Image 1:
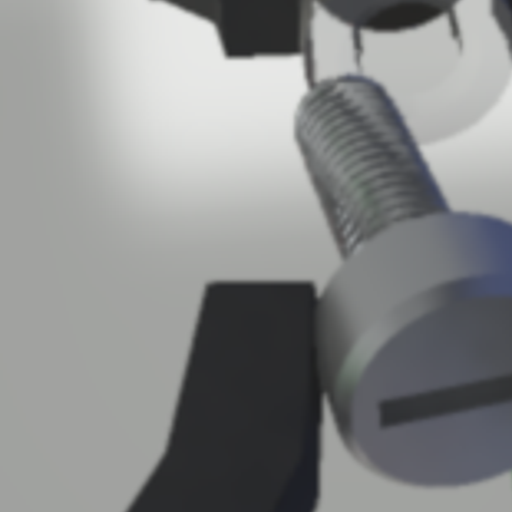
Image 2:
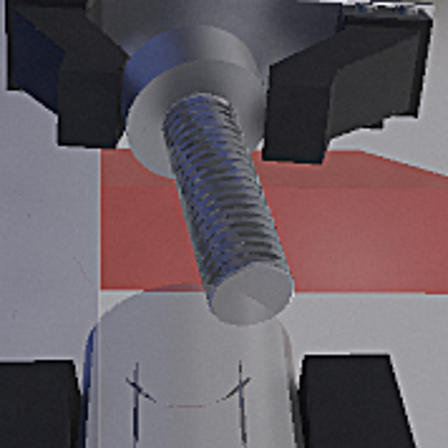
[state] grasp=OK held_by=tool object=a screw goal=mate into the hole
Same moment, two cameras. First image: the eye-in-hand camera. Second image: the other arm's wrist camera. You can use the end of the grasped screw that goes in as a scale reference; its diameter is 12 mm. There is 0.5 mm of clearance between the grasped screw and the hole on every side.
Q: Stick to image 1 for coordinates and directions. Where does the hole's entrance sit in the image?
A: (410, 58)
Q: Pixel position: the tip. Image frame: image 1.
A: (343, 118)
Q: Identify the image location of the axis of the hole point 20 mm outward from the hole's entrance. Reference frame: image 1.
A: (428, 156)
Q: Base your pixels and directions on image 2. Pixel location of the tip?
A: (252, 297)
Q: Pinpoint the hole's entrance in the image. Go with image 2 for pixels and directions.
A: (187, 361)
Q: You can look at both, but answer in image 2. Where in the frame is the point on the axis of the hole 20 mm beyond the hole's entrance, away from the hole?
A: (185, 256)
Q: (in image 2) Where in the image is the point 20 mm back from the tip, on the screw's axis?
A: (221, 198)
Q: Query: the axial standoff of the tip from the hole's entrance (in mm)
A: 11.6
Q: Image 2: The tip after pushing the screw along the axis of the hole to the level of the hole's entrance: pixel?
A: (257, 361)
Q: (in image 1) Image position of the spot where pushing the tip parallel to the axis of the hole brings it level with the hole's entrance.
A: (337, 64)
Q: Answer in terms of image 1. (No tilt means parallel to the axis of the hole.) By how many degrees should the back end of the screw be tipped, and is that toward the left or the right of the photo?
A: 10°, toward the left.
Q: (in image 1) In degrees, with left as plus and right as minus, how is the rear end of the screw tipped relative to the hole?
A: -10°
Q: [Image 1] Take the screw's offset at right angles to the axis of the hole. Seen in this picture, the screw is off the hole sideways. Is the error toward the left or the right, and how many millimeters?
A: Toward the left, 8.6 mm
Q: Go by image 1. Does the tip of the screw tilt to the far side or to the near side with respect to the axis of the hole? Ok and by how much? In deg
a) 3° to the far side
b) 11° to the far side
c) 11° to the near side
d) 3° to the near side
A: a
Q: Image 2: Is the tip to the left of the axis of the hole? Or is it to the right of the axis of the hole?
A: right
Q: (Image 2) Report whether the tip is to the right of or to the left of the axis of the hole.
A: right
